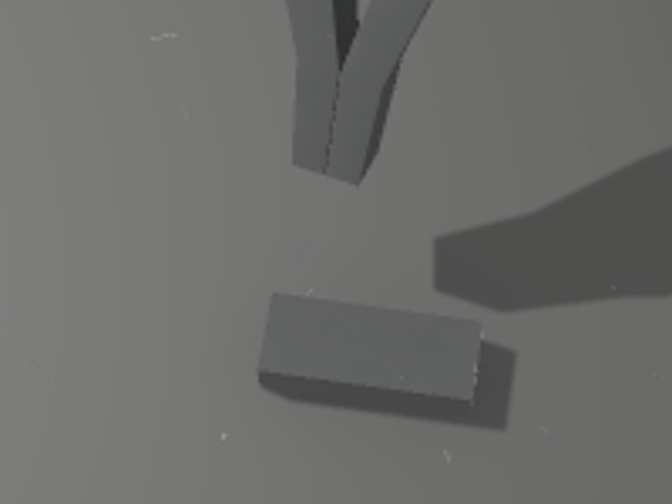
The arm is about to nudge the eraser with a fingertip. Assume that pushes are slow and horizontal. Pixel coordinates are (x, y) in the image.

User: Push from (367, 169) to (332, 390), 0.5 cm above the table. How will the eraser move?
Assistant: It slides, and turns counterclockwise by about 35° (seen from above).
